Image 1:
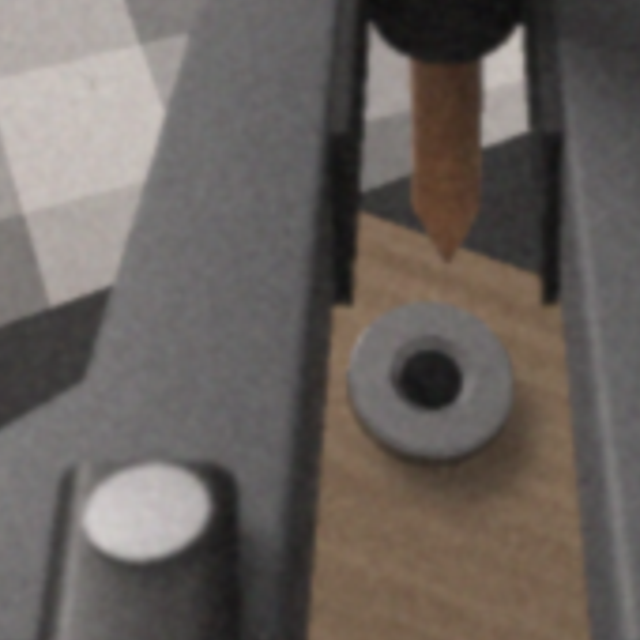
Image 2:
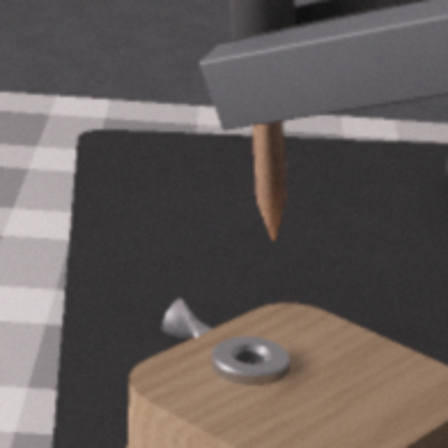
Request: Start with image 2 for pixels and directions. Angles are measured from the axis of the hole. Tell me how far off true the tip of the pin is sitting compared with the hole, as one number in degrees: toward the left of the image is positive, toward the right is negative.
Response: -7°

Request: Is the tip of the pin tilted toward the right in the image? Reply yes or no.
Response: yes

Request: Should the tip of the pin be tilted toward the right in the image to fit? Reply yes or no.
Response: no

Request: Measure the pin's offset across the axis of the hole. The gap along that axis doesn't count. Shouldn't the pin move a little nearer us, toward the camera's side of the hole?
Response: No

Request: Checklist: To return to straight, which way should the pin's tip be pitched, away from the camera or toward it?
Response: The tip should be pitched 5° toward the camera.

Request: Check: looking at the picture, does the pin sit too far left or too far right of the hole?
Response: Too far right
